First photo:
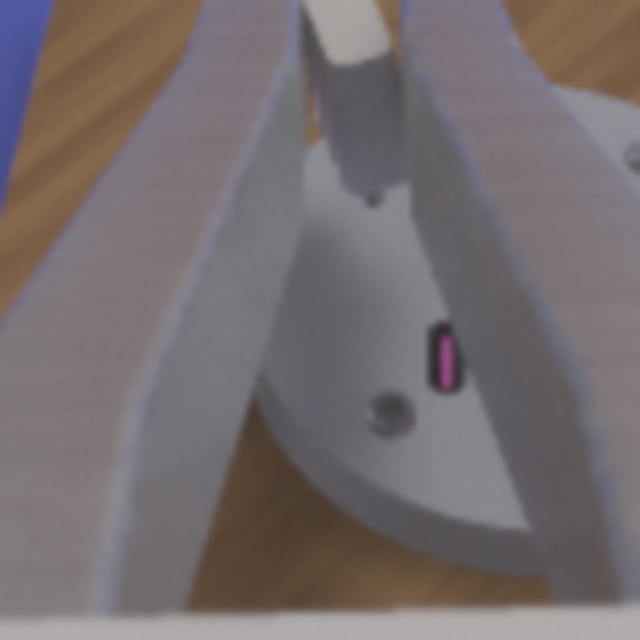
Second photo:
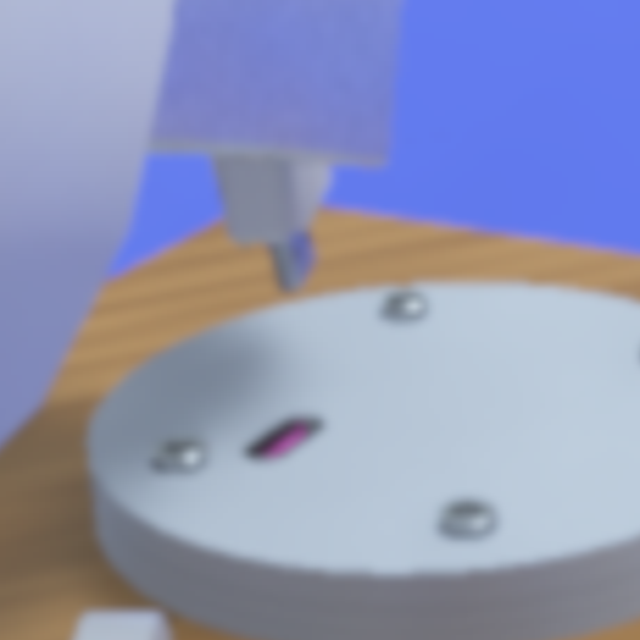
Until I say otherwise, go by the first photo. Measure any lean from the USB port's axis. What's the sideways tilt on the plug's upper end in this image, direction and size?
Left, 5°

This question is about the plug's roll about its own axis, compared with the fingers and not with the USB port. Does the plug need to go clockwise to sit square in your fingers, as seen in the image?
Yes

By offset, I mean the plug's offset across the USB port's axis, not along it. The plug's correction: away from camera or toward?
Toward the camera.

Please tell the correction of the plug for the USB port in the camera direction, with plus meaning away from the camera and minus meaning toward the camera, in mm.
-17.7 mm

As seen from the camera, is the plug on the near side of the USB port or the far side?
far

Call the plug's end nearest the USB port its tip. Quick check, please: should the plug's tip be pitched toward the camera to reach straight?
Yes

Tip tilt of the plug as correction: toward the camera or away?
As correction, the tip should be tilted 7° toward the camera.

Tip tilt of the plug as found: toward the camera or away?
As found, the tip is tilted 7° away from the camera.

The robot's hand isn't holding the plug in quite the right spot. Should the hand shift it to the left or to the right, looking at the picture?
It should shift it to the right.

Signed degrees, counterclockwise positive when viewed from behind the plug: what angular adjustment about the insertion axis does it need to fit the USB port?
-20

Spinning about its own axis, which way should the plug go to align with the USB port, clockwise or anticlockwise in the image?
It should go clockwise.

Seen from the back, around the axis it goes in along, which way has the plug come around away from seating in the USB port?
Counterclockwise
